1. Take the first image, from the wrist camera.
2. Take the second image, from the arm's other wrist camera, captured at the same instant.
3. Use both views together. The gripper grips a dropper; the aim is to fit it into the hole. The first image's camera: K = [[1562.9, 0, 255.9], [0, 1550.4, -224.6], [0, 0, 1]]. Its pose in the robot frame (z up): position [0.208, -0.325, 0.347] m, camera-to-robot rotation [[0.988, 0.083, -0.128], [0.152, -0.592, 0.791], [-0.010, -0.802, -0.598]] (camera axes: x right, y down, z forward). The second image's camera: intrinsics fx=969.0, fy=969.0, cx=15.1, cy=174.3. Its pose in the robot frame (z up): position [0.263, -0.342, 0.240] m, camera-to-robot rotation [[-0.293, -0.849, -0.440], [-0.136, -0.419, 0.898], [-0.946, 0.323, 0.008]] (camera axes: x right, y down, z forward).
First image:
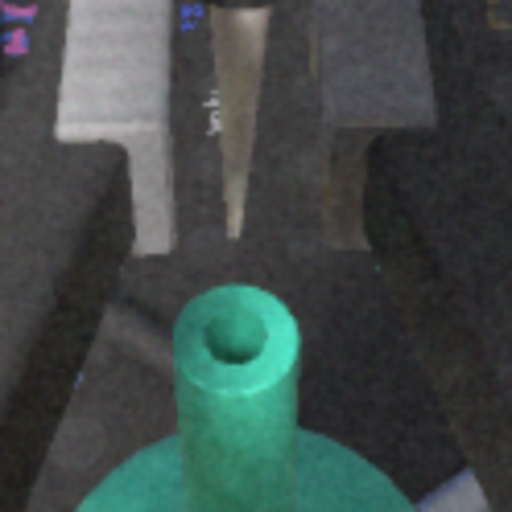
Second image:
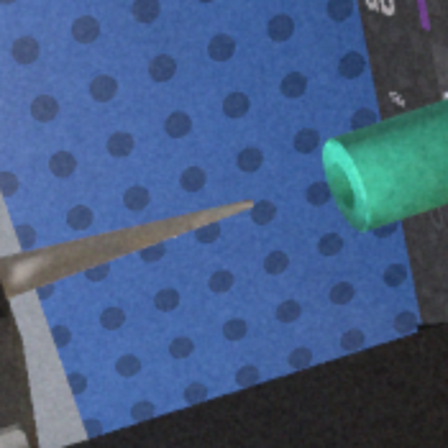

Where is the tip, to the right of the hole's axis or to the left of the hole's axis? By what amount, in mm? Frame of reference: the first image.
0 mm

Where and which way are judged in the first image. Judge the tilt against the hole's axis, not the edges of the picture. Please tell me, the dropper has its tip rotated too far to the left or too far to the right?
Too far to the left.

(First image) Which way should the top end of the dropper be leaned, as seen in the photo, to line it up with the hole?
Left

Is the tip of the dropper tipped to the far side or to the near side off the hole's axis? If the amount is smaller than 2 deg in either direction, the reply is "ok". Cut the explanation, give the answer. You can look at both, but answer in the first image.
ok

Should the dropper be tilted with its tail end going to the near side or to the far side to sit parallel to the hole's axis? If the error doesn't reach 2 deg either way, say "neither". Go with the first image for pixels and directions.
neither

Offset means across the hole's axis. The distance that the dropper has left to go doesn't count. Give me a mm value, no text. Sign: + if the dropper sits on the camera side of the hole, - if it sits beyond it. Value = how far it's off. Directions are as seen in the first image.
-4

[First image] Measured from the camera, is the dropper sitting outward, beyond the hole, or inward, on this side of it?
Outward
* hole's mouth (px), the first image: (235, 336)
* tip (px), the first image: (234, 234)
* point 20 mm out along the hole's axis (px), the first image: (231, 219)
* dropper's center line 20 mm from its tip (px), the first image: (237, 104)
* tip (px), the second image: (252, 203)
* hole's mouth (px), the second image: (343, 186)
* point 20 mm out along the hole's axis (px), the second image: (205, 233)
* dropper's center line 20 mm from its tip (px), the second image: (117, 243)
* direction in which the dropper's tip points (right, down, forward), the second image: [0.96, -0.29, -0.01]
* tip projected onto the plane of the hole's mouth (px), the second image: (330, 176)
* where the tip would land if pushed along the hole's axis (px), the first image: (236, 300)

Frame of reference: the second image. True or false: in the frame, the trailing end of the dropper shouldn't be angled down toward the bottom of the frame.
False

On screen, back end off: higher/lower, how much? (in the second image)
Higher, 2°
